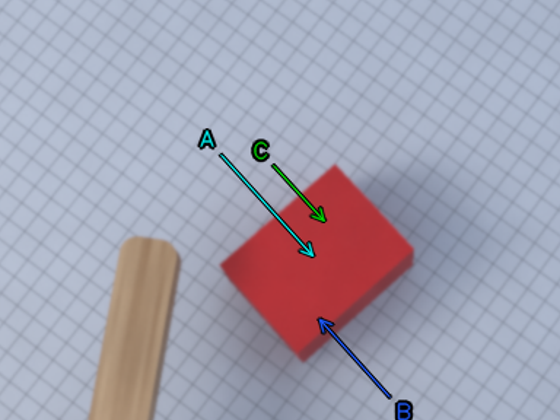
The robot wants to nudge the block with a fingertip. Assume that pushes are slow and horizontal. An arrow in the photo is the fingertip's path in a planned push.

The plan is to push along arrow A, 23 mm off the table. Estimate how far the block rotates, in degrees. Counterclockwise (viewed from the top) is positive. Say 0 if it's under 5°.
0
